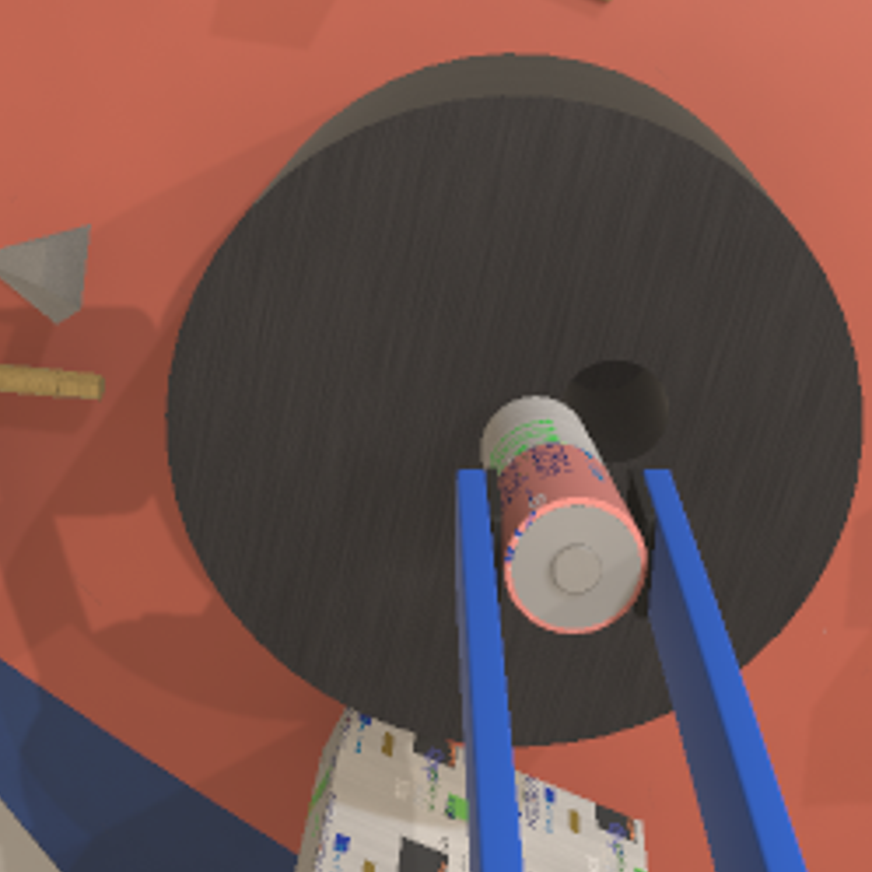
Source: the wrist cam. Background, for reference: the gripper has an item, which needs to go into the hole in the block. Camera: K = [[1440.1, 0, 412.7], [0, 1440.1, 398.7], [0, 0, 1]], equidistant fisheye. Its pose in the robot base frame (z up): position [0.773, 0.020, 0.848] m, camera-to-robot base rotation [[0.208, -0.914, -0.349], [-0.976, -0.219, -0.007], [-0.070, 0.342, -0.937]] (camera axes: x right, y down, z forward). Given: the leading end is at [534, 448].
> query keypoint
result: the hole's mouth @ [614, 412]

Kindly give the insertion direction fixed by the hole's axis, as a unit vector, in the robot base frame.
[0.00, 0.00, -1.00]
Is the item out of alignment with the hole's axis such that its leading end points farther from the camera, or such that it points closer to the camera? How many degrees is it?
Farther, 8°
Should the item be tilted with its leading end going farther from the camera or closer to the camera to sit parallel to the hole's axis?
Closer
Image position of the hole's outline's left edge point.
[559, 417]
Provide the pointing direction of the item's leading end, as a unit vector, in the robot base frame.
[-0.16, 0.04, -0.99]
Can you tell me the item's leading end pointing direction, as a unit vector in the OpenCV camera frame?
[0.00, -0.20, 0.98]
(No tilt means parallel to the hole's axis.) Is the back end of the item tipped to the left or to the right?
right
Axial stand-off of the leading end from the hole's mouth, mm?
12 mm
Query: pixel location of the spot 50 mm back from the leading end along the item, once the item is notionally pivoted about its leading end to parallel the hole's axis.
[537, 583]
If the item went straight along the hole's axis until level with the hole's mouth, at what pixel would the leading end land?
[533, 422]
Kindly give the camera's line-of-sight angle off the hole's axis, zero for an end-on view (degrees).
21°
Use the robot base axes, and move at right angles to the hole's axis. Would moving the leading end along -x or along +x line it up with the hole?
+x
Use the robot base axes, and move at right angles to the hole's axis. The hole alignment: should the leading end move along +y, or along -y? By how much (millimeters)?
-y, 13 mm
